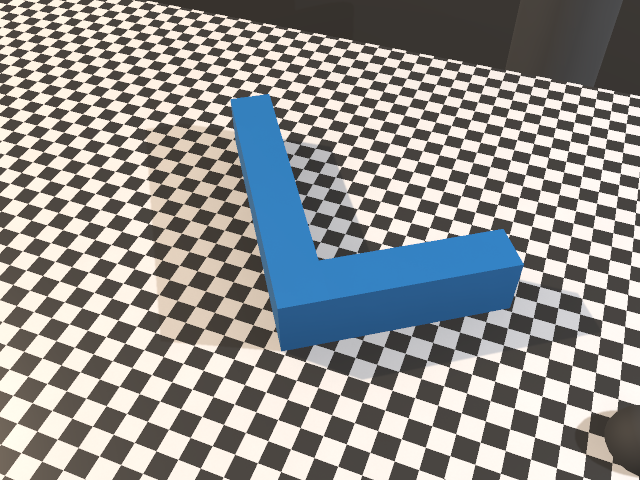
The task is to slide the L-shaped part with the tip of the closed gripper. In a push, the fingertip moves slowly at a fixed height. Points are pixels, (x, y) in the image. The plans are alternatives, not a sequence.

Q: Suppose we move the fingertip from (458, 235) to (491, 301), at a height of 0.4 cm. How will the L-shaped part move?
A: It slides, and turns clockwise by about 15° (seen from above).

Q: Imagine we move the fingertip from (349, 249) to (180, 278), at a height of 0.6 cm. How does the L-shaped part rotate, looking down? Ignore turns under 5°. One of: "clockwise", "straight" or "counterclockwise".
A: clockwise

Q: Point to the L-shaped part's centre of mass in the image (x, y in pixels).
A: (322, 233)

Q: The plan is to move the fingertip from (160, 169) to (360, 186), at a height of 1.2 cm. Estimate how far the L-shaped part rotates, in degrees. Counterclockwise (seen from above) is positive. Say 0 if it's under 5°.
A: -41

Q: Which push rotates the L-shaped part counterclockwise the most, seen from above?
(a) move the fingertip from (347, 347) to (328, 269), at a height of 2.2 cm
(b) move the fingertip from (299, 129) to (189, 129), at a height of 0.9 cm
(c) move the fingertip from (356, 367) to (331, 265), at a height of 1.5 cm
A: (b)
